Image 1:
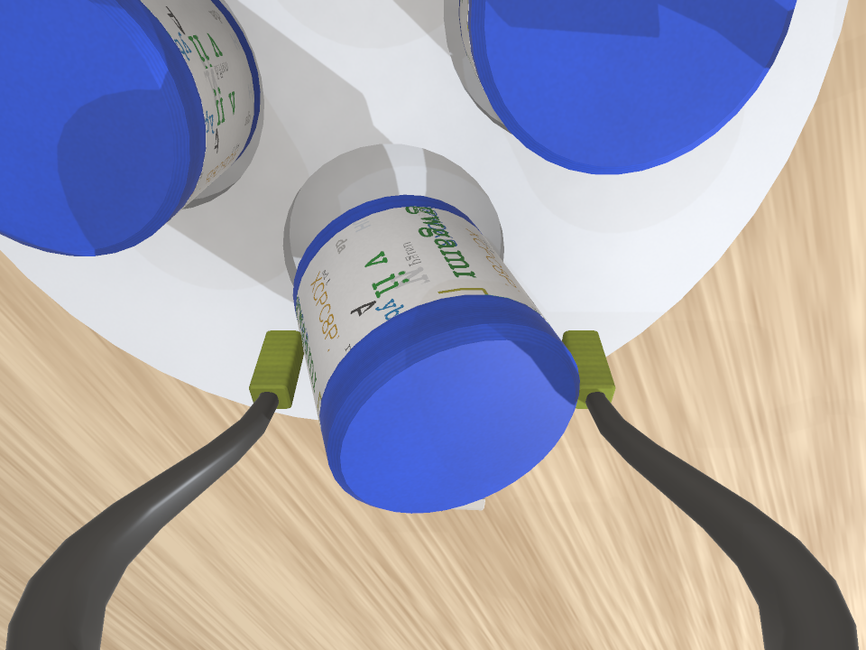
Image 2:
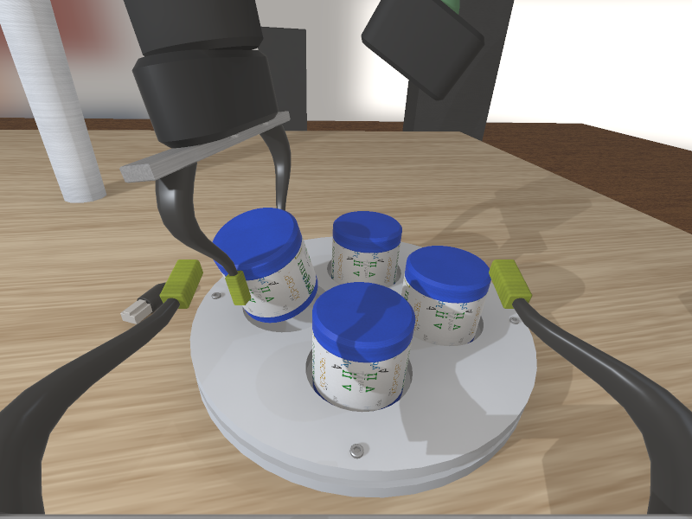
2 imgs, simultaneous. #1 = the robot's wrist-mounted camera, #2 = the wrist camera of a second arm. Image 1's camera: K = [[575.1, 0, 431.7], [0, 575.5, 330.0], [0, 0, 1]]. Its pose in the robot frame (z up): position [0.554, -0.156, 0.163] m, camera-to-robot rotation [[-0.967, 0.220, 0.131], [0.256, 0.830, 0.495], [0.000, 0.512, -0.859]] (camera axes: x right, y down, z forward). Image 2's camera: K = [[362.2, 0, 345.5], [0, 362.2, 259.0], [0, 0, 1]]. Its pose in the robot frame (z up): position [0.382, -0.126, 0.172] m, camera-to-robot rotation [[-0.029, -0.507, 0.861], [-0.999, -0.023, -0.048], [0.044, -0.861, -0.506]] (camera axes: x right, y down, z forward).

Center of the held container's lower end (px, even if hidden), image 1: (393, 283)
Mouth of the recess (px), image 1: (394, 256)
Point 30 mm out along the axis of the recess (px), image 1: (386, 310)
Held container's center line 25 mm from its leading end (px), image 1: (421, 344)
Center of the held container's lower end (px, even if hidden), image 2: (281, 292)
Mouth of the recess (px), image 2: (287, 302)
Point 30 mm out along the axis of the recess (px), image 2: (285, 265)
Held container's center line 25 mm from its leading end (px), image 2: (269, 266)
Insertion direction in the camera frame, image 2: [-0.04, 0.86, 0.51]
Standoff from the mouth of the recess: 8 mm
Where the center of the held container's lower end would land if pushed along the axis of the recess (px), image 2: (281, 302)
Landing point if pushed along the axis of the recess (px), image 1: (395, 270)
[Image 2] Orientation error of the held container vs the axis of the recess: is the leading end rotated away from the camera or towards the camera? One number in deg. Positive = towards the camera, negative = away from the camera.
-13
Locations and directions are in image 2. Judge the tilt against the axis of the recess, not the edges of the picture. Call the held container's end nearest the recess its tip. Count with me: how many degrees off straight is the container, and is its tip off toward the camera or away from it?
13 degrees, away from the camera.
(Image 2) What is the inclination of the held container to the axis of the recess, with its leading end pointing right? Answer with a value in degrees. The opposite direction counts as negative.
15
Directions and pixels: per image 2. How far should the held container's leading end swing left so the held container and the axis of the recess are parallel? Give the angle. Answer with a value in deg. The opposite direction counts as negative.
15
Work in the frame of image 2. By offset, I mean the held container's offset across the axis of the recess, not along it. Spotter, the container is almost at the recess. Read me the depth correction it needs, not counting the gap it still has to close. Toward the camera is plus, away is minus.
+1 mm
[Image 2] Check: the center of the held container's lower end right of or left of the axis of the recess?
Left
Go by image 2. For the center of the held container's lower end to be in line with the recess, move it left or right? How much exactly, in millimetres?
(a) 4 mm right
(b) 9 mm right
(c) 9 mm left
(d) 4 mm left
a
